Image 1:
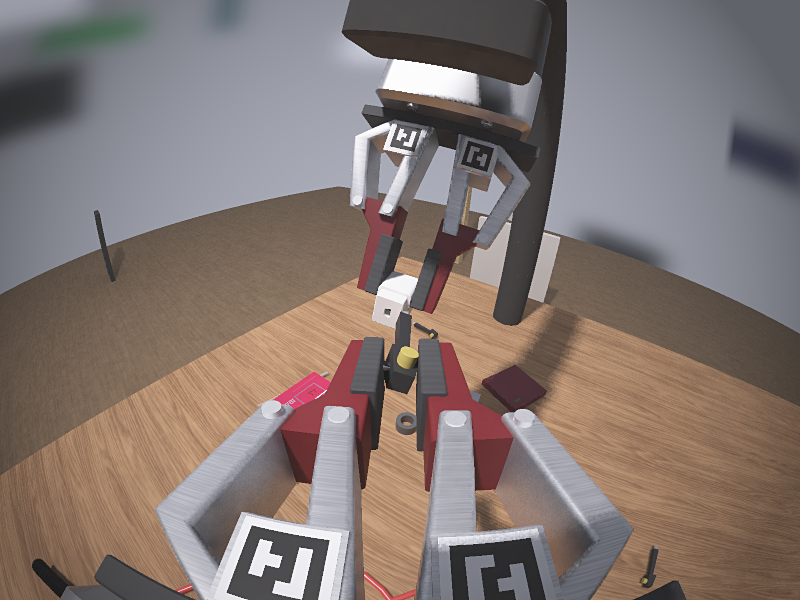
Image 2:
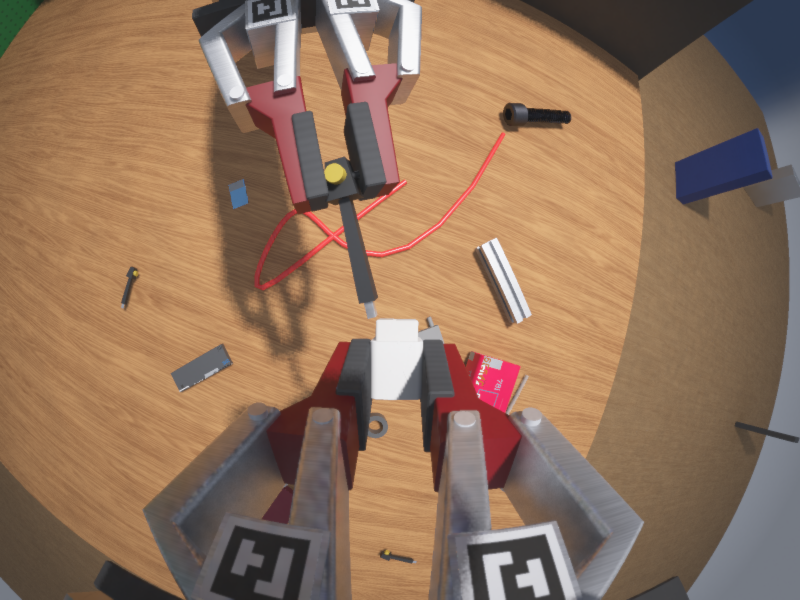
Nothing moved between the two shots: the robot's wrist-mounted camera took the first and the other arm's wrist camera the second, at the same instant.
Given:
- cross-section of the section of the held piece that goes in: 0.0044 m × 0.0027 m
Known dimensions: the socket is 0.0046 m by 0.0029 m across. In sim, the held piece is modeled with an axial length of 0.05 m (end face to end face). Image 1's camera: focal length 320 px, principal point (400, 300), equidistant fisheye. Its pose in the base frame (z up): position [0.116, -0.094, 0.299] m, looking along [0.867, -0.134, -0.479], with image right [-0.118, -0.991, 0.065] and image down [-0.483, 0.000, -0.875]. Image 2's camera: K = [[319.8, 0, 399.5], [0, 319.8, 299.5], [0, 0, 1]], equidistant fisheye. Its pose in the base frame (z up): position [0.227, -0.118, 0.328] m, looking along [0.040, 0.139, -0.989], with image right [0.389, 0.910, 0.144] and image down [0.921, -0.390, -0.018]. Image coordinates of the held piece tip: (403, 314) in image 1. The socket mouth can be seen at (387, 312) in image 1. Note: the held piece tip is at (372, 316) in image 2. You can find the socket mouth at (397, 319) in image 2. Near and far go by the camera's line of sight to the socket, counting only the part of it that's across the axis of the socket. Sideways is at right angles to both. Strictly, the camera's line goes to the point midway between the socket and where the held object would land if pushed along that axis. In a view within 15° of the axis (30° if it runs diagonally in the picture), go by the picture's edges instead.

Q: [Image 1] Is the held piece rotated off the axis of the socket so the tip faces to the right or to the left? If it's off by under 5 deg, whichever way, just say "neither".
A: Left
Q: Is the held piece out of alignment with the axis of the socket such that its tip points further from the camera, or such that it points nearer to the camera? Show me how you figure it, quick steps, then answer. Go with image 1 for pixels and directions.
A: Tip at (403, 314)
50 mm back along its center line: (400, 382)
If it were straight, that would be at (357, 392)
The difference has a component of 26.0 px nearer to the camera
At about 2.22 px/mm, that's 26.0 / 2.22 = 11.7 mm
Its back end leans asin(11.7 / 50) = 14° that way, so its tip points further from the camera
Answer: Further
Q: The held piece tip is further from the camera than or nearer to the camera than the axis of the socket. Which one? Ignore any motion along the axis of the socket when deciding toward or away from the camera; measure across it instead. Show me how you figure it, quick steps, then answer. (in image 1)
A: Image 1: tip at (403, 314), socket at (387, 312)
Image 2: tip at (372, 316), socket at (397, 319)
Let g be the gap along the axis, d the offset away from image 1's camera, and s the offset to the right in image 1
s ≈ 6.7 mm
In image 1 it looks -3.3 mm out along the axis: 0.58 g + 0.81 d - 0.03 s = -3.3
In image 2 it looks 0.7 mm out along the axis: 1.0 g + 0.03 d + 0.01 s = 0.7
Solving: g = 0.8 mm, d = -4.4 mm
Answer: Nearer
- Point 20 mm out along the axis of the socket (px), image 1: (370, 337)
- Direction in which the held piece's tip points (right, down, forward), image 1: [0.03, -0.35, 0.93]
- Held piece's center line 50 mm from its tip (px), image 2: (337, 162)
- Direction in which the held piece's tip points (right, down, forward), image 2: [0.22, 0.96, 0.15]
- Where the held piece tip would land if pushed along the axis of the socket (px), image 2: (372, 319)
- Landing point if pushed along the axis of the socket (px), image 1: (404, 313)
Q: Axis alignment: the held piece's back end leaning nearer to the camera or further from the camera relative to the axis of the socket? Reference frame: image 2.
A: Nearer
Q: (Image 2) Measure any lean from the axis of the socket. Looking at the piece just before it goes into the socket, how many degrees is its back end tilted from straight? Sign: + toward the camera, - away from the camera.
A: +10°
